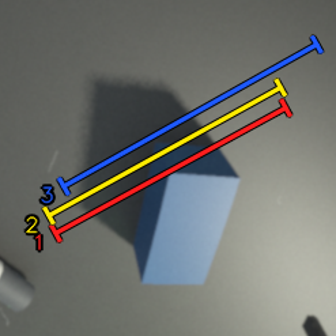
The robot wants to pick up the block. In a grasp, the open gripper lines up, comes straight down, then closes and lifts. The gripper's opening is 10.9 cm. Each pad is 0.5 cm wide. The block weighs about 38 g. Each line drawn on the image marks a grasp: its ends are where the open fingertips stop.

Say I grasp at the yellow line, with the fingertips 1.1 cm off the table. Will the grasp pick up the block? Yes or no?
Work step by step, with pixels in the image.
Open fingertips: [48, 215] and [280, 87]
Way in: clear.
The fingers overlap it by 1.4 cm from their tips.
They only catch its edge, so the first finger pushes it aside.
Answer: No
